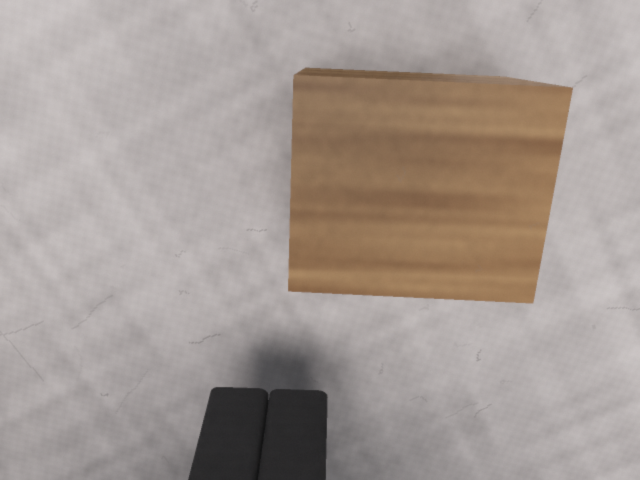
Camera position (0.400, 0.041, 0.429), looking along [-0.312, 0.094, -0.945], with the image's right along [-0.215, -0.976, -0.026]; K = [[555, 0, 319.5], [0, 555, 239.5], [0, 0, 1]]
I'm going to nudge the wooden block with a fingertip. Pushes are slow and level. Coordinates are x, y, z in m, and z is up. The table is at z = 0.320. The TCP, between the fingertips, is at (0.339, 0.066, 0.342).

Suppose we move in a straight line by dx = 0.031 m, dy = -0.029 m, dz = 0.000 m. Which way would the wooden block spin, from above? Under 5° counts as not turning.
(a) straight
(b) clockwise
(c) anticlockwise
a

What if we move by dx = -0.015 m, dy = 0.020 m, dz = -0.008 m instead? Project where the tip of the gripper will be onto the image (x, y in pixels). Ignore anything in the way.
(198, 468)
